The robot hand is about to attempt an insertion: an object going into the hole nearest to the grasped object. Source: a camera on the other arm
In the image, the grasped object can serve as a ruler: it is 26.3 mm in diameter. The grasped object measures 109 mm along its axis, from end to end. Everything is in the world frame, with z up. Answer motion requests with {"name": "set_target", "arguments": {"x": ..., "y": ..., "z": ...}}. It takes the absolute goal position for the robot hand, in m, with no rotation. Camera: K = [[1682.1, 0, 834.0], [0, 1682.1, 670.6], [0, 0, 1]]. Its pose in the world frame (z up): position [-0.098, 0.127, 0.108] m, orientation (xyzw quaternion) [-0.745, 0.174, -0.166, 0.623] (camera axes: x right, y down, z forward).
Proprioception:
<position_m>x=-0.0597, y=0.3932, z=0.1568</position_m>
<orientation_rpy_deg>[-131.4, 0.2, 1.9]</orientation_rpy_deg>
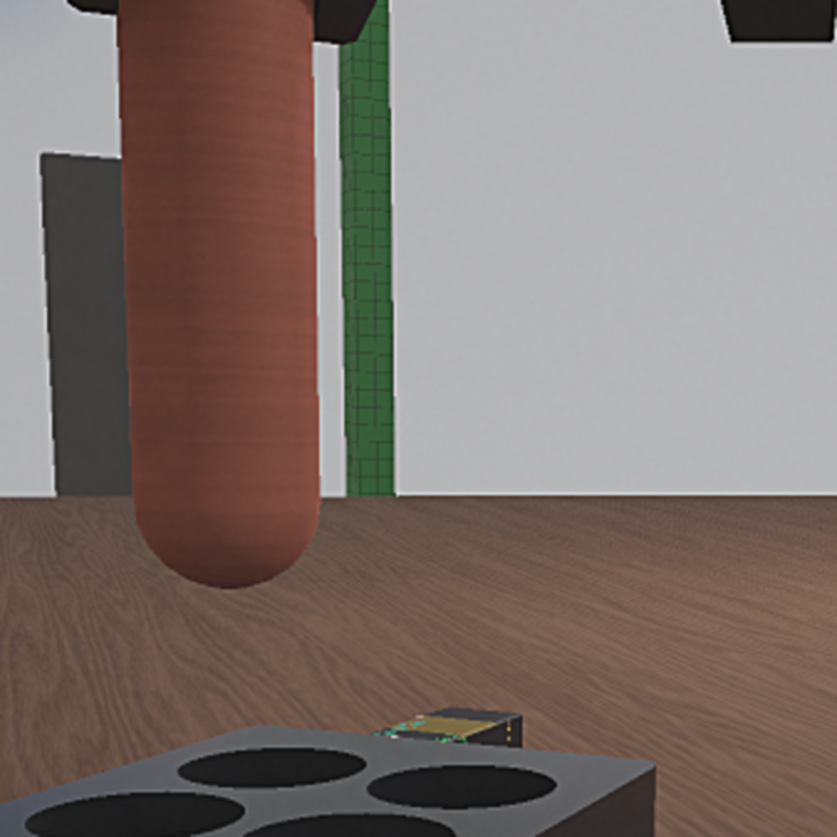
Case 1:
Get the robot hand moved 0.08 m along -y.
{"name": "set_target", "arguments": {"x": -0.0597, "y": 0.3132, "z": 0.1568}}
